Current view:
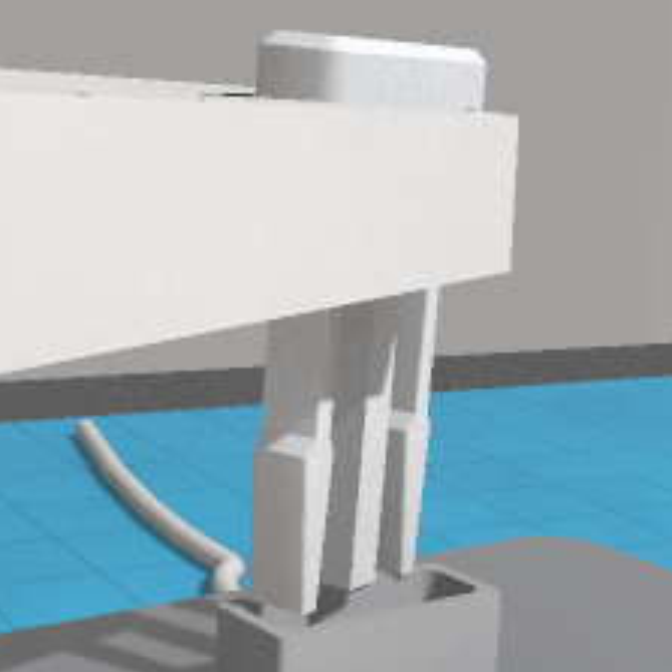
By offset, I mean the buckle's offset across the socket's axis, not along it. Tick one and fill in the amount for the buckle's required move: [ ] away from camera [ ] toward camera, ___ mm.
Toward camera, 1.7 mm
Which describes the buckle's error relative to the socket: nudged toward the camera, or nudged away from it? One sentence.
It's nudged away from the camera.
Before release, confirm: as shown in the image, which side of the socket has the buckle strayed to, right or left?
Left
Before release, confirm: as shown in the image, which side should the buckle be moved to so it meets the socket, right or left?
Right
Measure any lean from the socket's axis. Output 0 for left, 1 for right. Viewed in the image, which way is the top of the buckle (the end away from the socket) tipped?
1
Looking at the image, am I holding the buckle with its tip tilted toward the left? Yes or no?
Yes
